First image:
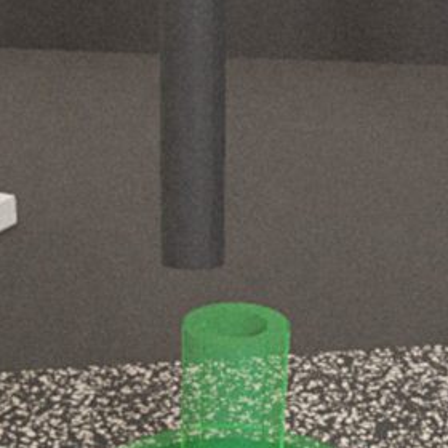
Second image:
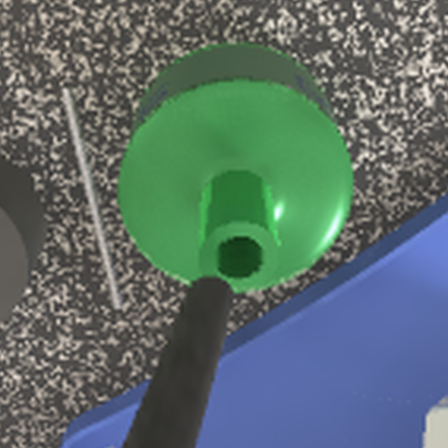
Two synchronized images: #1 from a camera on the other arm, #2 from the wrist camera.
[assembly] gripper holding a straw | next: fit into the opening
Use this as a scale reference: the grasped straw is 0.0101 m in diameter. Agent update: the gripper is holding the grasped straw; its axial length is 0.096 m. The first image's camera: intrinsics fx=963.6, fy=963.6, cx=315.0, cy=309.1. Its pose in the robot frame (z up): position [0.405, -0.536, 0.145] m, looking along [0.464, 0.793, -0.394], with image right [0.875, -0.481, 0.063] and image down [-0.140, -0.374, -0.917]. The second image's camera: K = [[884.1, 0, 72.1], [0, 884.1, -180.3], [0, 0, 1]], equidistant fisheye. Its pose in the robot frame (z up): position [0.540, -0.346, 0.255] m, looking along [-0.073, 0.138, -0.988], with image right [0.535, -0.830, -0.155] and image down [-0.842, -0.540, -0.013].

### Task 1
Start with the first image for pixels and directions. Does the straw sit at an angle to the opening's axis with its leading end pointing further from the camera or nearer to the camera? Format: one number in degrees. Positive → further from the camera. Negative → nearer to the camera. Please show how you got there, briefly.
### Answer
If it were straight, the straw would be seen about 69° from end-on
It's seen about 79° from end-on
Its rear end leans 79 - 69 = 10° further from the camera, so its leading end points nearer to the camera
So: -10
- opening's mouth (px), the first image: (236, 323)
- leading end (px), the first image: (192, 263)
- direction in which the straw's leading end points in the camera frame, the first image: [-0.03, 0.97, 0.23]
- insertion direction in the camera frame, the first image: [-0.06, 0.92, 0.39]
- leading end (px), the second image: (210, 297)
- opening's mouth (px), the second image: (239, 257)
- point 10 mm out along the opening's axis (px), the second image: (240, 279)
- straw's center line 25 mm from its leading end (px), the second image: (194, 346)
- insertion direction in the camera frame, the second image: [0.16, 0.01, 0.99]
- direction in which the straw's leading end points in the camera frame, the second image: [0.26, 0.15, 0.95]
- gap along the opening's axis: 10.6 mm
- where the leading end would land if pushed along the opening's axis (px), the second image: (210, 274)
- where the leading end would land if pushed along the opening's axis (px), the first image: (192, 323)
